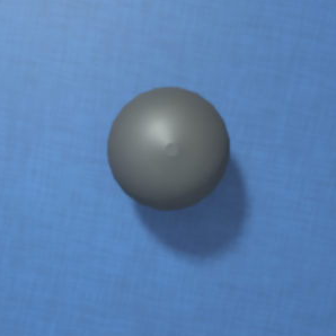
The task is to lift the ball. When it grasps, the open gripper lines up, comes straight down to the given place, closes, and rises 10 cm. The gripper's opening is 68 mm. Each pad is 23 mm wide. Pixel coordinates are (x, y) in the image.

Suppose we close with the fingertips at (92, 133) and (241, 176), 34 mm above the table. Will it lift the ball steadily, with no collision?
Yes
